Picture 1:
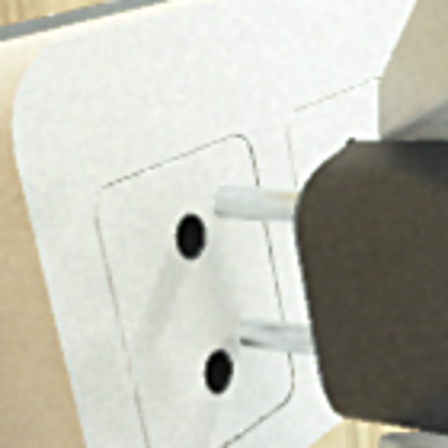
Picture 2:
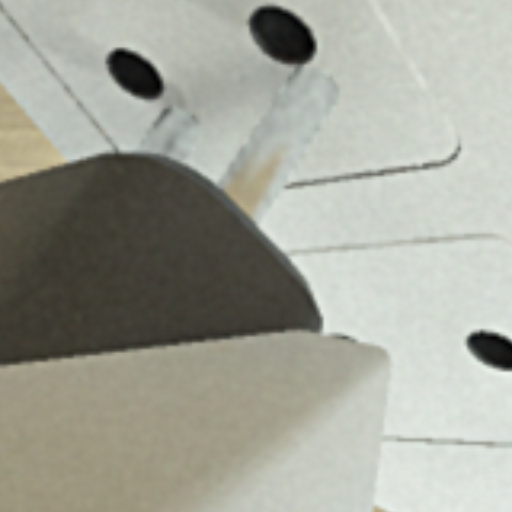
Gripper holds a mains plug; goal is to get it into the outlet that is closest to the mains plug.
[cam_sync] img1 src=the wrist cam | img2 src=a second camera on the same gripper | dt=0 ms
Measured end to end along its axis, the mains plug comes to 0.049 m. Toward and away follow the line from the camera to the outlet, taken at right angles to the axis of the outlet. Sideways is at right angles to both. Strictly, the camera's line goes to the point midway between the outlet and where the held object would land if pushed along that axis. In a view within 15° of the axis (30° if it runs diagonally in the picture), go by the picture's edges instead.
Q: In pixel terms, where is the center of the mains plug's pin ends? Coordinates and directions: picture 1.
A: (232, 268)
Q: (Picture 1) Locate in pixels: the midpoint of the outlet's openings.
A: (205, 305)
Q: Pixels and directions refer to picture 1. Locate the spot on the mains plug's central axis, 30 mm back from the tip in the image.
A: (441, 288)
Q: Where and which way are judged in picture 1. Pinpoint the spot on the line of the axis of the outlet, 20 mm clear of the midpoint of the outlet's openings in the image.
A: (331, 312)
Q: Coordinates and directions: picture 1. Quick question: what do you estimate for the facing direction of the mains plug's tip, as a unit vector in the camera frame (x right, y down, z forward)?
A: [-0.83, -0.09, 0.55]
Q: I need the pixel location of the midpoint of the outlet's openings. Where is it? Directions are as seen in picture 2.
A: (204, 56)
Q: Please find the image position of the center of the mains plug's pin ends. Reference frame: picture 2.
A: (246, 102)
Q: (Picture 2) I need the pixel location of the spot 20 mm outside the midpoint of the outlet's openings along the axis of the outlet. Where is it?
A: (83, 215)
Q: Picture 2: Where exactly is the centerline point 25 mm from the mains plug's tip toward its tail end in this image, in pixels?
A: (89, 330)
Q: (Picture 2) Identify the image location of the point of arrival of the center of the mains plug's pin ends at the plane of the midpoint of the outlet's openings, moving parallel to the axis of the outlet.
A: (259, 84)
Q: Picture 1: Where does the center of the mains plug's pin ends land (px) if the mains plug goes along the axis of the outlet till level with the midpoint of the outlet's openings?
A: (218, 268)
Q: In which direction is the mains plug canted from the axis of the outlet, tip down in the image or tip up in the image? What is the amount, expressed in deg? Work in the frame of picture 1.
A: up, 3.0 degrees
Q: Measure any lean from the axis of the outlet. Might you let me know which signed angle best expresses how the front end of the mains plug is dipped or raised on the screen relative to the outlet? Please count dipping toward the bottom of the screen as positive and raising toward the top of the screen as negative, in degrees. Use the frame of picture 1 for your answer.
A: -3.0°
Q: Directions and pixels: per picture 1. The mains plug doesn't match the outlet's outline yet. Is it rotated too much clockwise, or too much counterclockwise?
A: It's rotated too much counterclockwise.
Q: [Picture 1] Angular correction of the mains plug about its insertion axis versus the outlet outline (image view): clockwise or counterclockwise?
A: clockwise
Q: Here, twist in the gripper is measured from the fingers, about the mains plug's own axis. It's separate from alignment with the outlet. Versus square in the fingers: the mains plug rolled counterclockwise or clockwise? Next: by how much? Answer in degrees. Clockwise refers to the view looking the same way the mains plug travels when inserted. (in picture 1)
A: counterclockwise, 25.8 degrees
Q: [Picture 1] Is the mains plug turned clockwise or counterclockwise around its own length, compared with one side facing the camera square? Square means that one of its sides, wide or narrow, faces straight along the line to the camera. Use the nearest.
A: counterclockwise
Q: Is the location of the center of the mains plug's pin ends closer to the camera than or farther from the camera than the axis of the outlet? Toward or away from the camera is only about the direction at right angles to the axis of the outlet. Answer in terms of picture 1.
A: farther
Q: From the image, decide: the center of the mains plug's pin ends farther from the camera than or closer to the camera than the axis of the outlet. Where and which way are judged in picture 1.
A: farther
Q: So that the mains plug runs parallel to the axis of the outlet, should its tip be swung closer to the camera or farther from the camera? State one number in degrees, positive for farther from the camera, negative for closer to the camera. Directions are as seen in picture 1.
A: 4.2
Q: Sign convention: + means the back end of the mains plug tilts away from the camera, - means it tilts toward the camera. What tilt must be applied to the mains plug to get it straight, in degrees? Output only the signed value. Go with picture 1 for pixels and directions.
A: -4.2
